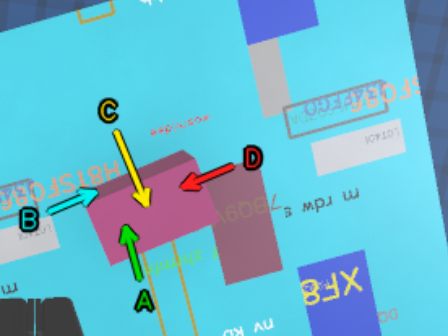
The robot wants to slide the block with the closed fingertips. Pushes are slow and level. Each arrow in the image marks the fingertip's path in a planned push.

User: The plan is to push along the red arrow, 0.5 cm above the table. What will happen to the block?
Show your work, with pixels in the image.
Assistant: The push goes from (231, 166) to (183, 186).
In the image, it goes mostly left.
The center of mass is at (147, 206). Projected to the push's height, it's at (145, 202).
The push's line passes through the center of mass.
Pushing left, through the center of mass, slides it with almost no turn.
Answer: It slides along with almost no turn.
